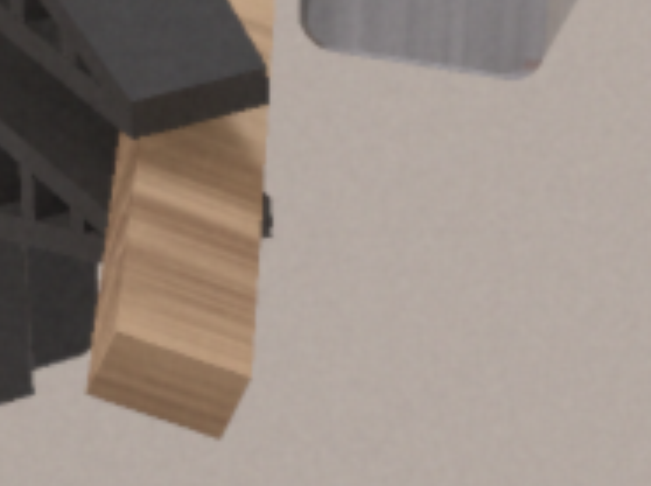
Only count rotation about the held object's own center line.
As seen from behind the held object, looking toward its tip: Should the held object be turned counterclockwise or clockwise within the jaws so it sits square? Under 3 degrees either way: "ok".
Clockwise
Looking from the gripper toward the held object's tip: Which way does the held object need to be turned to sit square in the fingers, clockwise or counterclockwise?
Clockwise
